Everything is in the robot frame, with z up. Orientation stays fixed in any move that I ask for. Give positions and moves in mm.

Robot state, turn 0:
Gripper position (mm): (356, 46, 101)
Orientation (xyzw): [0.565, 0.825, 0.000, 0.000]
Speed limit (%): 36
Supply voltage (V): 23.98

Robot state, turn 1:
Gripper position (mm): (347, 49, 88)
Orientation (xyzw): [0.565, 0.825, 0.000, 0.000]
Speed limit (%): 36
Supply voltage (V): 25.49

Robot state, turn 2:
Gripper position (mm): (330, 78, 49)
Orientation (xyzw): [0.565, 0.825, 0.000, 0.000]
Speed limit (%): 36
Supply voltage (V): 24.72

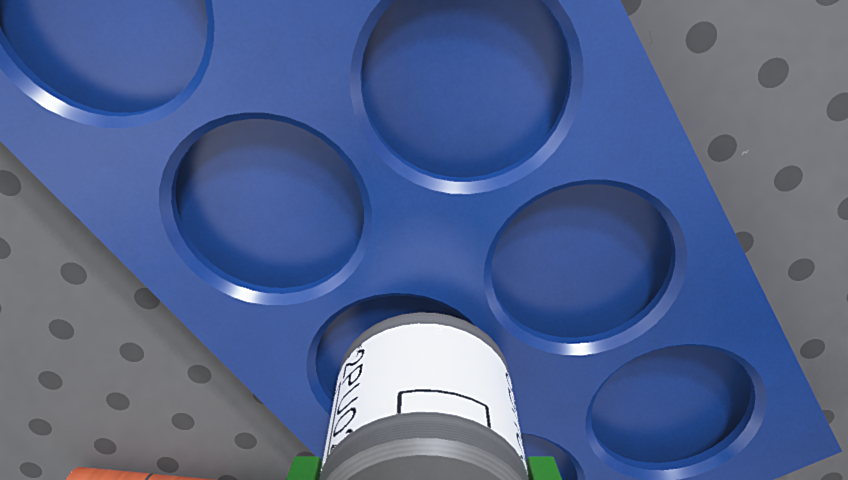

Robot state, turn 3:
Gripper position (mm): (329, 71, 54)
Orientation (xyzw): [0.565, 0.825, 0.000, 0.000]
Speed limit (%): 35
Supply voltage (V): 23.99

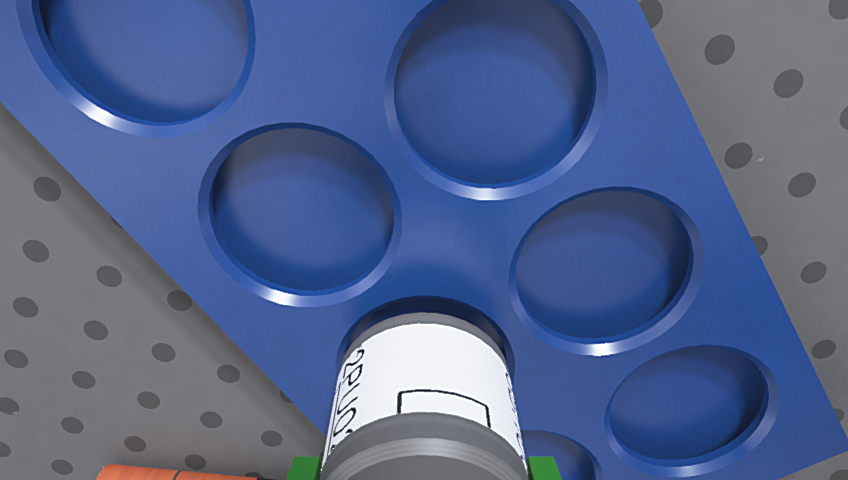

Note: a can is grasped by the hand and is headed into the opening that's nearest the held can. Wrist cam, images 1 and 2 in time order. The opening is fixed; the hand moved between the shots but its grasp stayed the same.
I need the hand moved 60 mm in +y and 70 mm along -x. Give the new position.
(259, 131, 54)
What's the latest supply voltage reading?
23.99 V
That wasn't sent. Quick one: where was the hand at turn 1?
(347, 49, 88)
